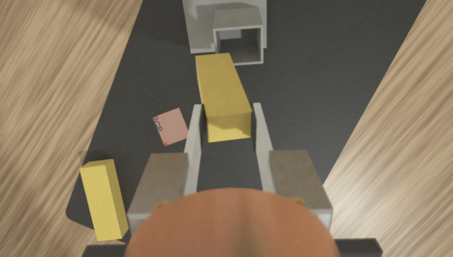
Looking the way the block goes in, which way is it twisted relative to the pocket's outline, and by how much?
Clockwise, 3°
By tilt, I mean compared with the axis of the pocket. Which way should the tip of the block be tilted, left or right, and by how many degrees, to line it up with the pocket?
Right, 10 degrees
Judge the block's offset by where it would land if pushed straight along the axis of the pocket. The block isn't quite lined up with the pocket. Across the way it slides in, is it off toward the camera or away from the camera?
away
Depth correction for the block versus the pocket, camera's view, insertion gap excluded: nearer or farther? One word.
nearer
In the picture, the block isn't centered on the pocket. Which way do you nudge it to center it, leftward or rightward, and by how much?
Rightward, 19.1 mm
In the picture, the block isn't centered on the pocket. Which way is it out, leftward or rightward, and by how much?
Leftward, 19.1 mm
